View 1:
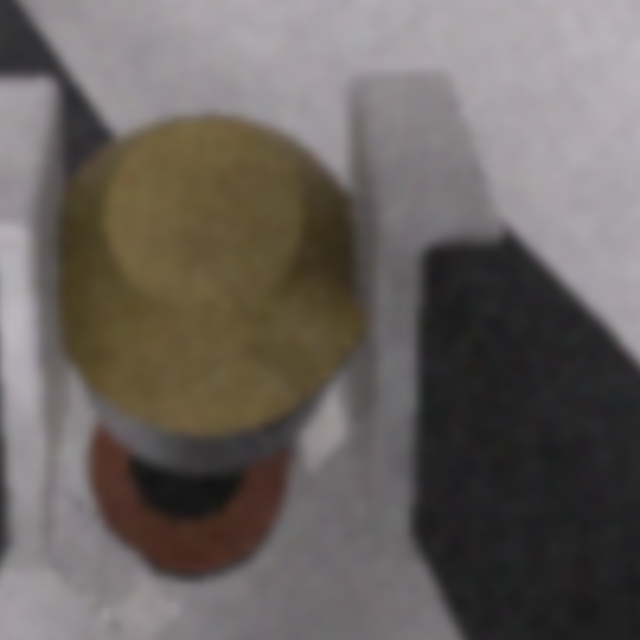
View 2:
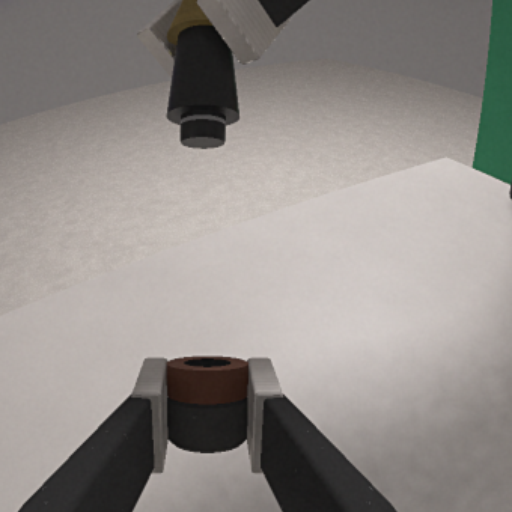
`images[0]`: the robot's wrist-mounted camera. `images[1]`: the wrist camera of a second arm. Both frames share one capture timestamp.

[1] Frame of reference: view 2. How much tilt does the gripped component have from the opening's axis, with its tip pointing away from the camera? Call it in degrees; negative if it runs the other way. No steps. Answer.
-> -1
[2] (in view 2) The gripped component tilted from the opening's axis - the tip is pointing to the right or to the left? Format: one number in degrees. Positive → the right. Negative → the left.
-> -1
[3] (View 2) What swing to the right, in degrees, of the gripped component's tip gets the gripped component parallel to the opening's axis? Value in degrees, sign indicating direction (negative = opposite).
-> 1
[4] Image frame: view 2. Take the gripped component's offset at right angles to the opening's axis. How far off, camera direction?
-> 2.0 mm too far from the camera.
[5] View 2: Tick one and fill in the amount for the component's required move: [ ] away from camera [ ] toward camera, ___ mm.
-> Toward camera, 2.0 mm
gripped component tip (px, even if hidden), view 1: [207, 360]
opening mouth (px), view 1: [188, 463]
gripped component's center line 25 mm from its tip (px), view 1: [206, 302]
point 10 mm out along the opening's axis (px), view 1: [187, 450]
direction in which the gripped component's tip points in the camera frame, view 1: [0.05, 0.36, 0.93]
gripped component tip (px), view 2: [202, 143]
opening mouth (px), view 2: [207, 362]
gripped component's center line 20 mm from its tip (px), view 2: [203, 81]
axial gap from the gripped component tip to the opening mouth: 64.6 mm
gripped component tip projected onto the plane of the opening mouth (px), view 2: [202, 361]
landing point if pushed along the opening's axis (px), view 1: [208, 466]
